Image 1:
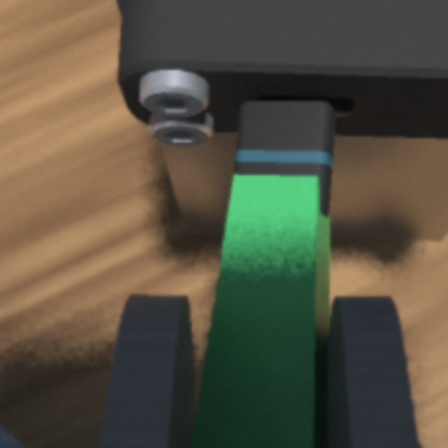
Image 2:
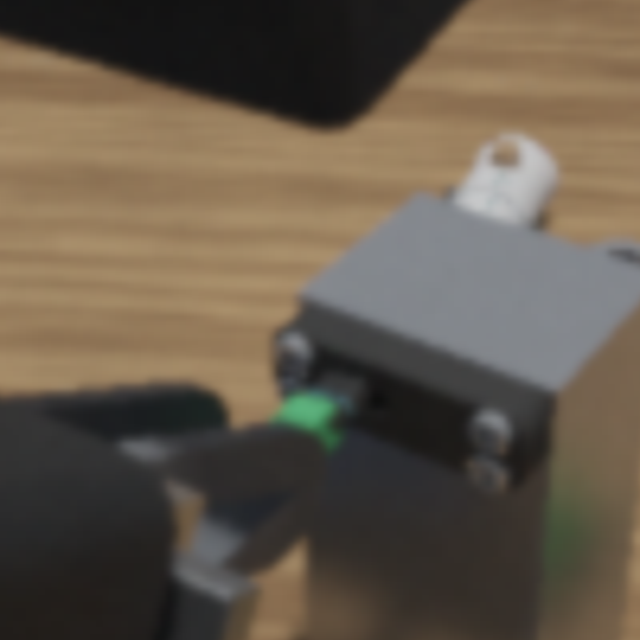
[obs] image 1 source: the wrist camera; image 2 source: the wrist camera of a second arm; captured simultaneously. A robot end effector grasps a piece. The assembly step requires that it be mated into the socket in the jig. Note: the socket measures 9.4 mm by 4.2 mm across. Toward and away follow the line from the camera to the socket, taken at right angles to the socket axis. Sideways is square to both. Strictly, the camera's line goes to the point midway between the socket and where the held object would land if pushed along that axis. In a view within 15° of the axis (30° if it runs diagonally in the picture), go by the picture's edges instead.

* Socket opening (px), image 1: (304, 106)
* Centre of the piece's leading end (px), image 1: (288, 106)
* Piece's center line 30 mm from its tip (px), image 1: (264, 427)
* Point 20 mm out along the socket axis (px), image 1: (300, 308)
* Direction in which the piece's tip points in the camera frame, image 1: [0.08, -1.00, 0.05]
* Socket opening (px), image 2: (361, 396)
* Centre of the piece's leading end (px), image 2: (348, 384)
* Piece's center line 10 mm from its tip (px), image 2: (309, 425)
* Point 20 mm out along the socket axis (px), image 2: (286, 466)
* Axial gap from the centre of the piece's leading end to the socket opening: 1.2 mm
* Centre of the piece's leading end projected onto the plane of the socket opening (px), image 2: (352, 380)
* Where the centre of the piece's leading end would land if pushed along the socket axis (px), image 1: (288, 94)
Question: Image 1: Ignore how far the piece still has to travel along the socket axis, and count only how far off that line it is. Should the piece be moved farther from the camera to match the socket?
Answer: Yes
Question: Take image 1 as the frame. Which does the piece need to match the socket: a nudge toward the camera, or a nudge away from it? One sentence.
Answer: It needs a nudge away from the camera.
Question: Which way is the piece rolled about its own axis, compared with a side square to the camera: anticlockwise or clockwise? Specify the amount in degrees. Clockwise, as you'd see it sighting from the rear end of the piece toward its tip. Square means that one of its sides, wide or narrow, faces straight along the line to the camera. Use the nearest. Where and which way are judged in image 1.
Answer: Anticlockwise, 15°
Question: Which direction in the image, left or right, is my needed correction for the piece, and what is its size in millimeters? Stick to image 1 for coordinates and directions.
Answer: Right, 1.6 mm
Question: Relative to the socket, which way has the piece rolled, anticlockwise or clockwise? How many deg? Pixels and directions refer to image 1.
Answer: Anticlockwise, 16°
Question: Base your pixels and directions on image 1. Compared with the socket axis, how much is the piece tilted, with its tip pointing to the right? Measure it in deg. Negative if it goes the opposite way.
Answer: +3
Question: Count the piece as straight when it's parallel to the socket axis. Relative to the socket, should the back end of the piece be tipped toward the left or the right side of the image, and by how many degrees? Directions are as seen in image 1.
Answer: Toward the right side, 3 degrees
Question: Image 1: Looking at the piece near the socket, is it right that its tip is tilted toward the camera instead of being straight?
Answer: Yes
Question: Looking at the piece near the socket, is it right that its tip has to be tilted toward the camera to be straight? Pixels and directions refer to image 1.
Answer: No
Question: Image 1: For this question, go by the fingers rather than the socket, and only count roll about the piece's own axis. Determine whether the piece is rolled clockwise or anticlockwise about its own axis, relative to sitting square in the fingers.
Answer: Anticlockwise
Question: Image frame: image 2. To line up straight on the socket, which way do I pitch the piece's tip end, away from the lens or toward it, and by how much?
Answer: Away from the lens, 9°
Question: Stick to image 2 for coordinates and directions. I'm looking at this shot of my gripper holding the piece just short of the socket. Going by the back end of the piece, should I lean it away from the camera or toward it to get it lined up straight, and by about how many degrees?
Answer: Toward the camera, 9°
